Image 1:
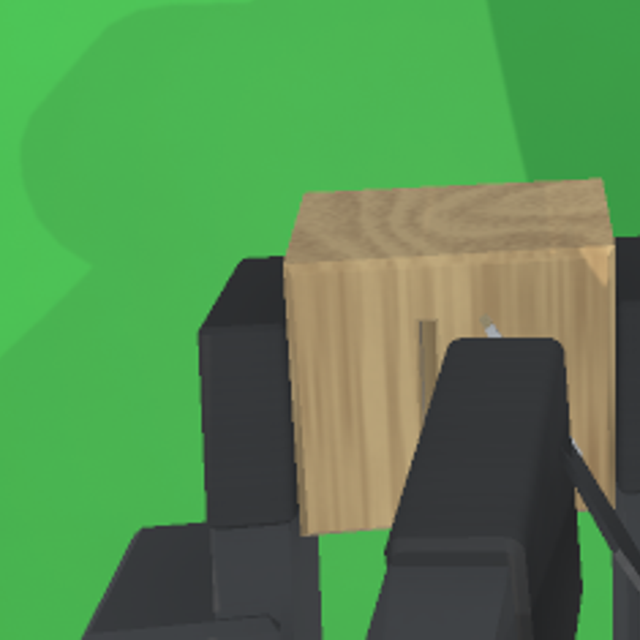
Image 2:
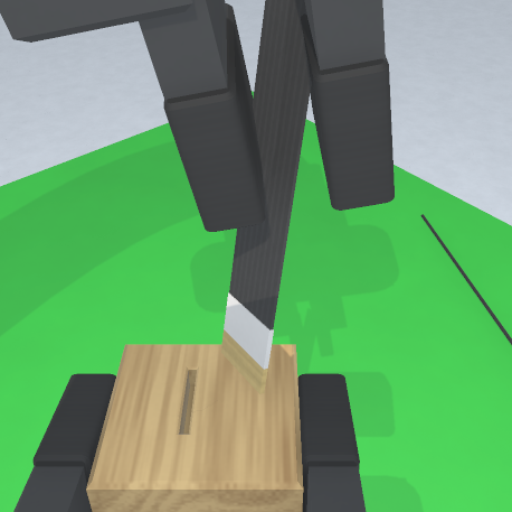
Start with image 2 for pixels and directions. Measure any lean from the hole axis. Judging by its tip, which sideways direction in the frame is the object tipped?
Left
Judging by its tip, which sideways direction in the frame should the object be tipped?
Right
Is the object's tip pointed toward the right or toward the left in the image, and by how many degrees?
Toward the left, 9.4°
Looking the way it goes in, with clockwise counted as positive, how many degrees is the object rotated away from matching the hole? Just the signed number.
-31.3
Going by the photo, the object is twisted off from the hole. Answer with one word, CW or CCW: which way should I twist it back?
CW
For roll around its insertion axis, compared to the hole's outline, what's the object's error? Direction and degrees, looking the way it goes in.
Counterclockwise 31.3°
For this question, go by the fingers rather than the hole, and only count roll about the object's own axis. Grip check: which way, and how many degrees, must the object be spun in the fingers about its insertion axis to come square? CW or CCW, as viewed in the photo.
CW 33.1°
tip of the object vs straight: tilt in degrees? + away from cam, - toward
-12.6°
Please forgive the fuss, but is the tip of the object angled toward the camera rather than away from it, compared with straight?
Yes
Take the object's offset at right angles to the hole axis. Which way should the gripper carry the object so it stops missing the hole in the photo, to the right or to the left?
It should carry it to the left.
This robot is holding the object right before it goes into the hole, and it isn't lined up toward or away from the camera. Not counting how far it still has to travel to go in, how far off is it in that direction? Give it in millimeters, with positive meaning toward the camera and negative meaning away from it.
-1.6 mm
